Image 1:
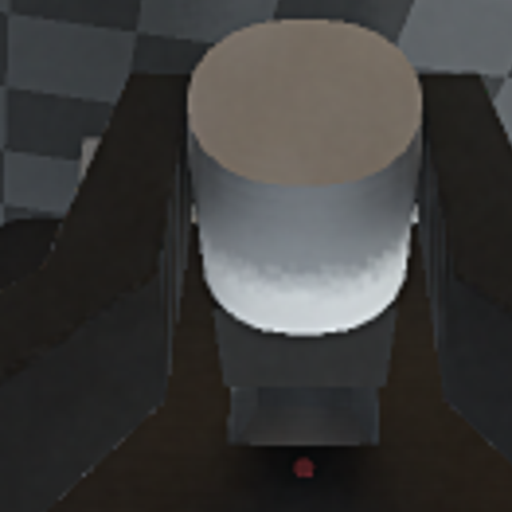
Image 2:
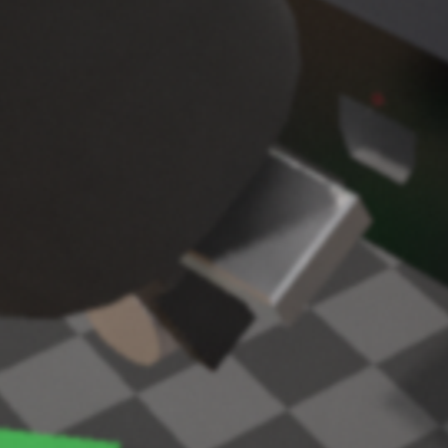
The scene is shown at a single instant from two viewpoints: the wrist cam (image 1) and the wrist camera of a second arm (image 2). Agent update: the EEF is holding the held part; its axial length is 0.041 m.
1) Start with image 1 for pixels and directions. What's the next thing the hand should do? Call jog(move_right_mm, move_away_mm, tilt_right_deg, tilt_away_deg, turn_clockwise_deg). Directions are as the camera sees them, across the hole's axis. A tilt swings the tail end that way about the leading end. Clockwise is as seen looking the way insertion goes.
jog(-0.1, 0.0, 0, 0, 0)
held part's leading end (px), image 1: (305, 338)
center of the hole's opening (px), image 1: (304, 397)
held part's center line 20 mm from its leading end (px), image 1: (304, 242)
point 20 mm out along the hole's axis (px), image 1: (304, 321)
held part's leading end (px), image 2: (309, 187)
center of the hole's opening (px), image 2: (377, 141)
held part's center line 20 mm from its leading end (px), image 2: (221, 248)
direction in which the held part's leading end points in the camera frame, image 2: [0.66, -0.54, 0.52]
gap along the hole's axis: 16 mm
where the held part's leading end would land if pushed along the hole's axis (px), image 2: (376, 141)
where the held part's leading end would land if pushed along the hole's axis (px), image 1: (305, 397)
